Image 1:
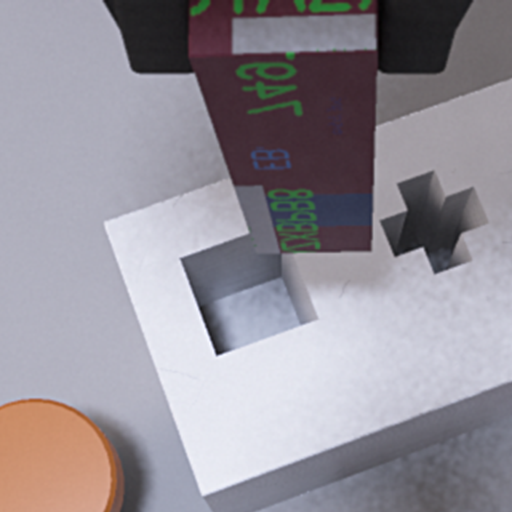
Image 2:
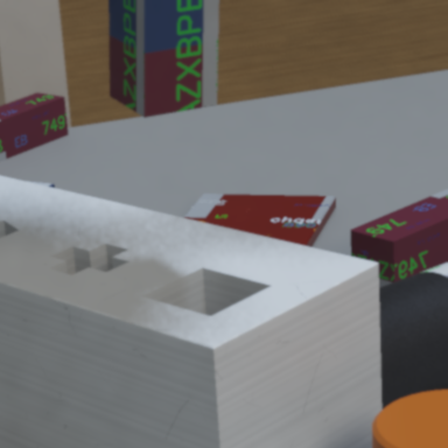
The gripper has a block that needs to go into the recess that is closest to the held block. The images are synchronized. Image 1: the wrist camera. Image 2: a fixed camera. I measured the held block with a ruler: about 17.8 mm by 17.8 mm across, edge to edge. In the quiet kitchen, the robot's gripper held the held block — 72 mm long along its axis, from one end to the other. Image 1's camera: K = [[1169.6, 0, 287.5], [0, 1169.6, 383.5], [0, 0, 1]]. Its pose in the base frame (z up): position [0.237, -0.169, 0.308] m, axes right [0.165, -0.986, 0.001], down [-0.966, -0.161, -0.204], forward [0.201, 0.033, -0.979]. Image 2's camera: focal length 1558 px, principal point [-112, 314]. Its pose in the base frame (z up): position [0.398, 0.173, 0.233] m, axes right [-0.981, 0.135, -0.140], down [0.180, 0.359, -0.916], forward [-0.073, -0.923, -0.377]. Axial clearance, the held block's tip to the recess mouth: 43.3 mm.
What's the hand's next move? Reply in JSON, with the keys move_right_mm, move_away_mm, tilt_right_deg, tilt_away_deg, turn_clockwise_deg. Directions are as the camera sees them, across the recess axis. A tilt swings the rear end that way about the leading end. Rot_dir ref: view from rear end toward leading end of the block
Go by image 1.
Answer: {"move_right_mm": -11.5, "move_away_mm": -1.7, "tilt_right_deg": 4, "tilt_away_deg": 3, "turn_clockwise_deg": -21}
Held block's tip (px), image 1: [313, 197]
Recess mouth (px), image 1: [248, 288]
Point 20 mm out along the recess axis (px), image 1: [245, 256]
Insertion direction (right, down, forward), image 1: [0.00, 0.20, 0.98]
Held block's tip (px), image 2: [162, 101]
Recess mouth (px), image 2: [206, 291]
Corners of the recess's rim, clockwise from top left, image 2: [141, 296], [202, 267], [272, 285], [210, 316]
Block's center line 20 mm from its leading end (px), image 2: [162, 14]
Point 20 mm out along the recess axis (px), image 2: [201, 209]
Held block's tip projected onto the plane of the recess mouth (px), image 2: [175, 278]
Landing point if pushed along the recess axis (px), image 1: [308, 278]
